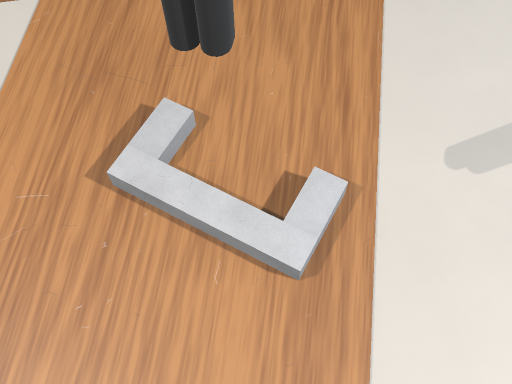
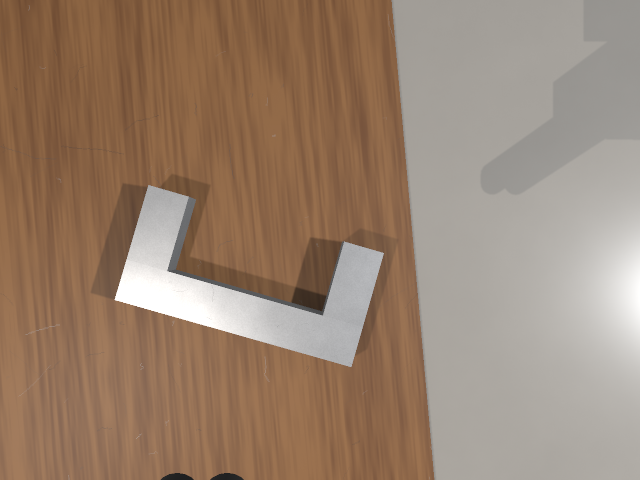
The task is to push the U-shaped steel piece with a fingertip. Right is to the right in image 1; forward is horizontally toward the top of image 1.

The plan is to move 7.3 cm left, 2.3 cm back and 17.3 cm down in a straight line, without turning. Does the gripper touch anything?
No
